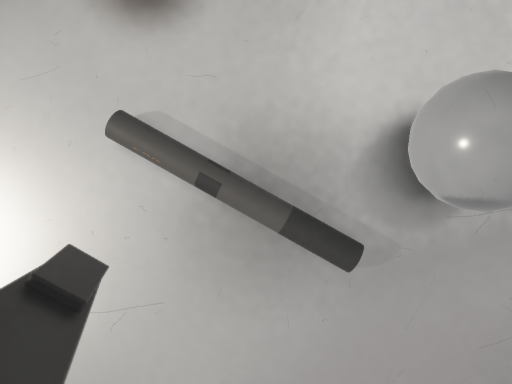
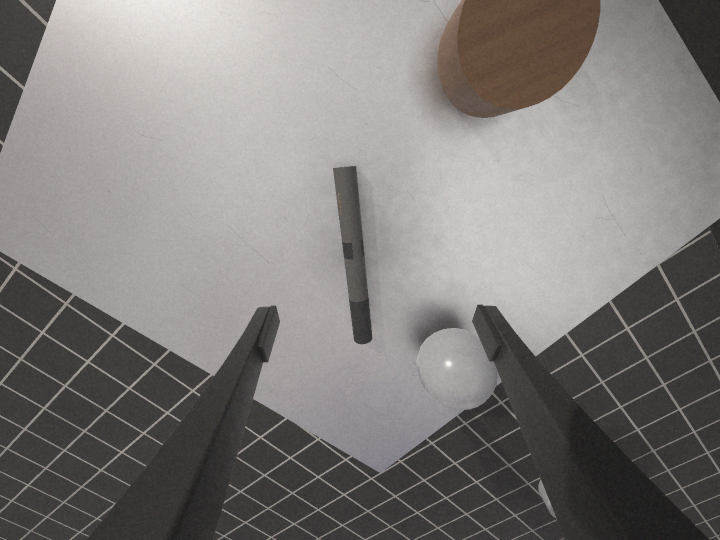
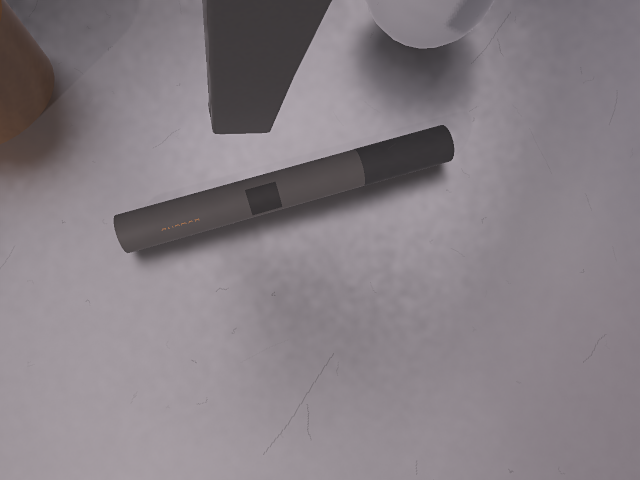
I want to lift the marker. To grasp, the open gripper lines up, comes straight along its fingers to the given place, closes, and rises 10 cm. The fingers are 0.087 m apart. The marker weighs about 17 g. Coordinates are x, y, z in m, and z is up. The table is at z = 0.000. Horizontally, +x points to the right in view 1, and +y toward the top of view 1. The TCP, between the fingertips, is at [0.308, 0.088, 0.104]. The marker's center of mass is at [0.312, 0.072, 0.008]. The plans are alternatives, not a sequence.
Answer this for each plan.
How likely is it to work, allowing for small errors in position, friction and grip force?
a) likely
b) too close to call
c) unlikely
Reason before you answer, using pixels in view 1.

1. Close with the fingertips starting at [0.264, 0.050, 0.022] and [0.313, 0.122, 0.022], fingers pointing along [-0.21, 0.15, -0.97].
Open fingertips: [130, 235] and [235, 84]
Their height above the table: 0.022 m
Way in: clear.
Between the pads: nothing. They close 0.005 m short of it.
Answer: c

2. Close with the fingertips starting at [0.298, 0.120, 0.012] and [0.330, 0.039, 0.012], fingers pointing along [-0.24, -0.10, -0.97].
Open fingertips: [207, 96] and [270, 257]
Their height above the table: 0.012 m
Way in: clear.
The fingers overlap it by 0.006 m from their tips.
They meet a corner or a slope.
That's too steep for friction to hold.
Answer: c

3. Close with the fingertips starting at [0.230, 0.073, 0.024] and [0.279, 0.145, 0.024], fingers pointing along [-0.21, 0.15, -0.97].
Open fingertips: [56, 186] and [164, 34]
Their height above the table: 0.024 m
Way in: clear.
Between the pads: nothing. They close 0.007 m short of it.
Answer: c
